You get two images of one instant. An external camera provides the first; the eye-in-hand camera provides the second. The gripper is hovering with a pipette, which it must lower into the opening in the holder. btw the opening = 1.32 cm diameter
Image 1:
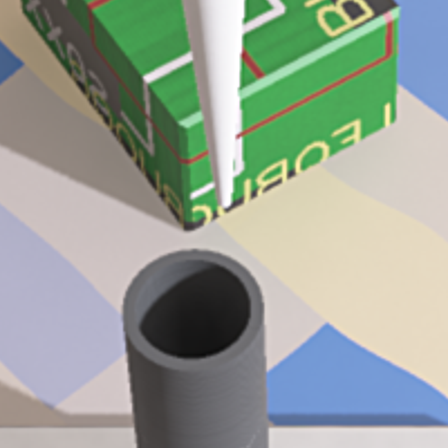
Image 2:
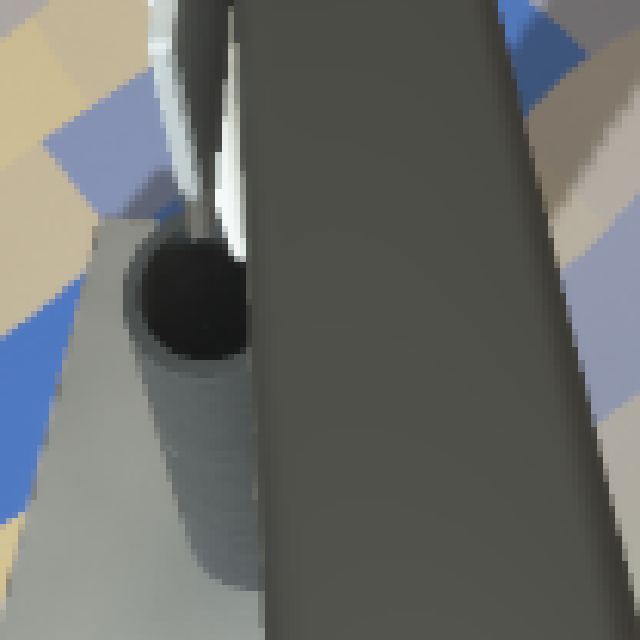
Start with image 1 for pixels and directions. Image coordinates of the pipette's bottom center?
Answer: (223, 201)
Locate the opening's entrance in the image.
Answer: (193, 309)
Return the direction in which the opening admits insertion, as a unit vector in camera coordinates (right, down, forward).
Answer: [-0.01, 0.60, 0.80]
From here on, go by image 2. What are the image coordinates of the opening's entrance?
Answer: (214, 286)
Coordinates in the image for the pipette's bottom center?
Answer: (241, 250)
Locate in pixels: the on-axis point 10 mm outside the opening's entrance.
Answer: (202, 232)
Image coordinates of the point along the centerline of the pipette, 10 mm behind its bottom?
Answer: (230, 189)
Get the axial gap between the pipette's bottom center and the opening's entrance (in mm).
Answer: 15.3 mm
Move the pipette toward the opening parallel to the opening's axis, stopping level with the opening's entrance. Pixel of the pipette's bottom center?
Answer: (256, 332)
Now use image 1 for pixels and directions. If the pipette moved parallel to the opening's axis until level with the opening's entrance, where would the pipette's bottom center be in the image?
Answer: (227, 275)
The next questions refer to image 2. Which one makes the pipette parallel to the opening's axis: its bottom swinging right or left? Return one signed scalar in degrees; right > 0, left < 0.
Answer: 0
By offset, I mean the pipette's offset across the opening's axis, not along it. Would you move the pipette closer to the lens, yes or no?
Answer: No
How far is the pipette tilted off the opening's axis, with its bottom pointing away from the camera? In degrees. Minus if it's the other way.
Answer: 0
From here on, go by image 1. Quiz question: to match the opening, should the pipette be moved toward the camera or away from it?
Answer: Toward it
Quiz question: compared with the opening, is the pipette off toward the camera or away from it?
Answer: Away from it
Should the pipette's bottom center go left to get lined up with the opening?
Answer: Yes
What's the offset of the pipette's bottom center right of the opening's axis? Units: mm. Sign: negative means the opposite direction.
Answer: 4.2
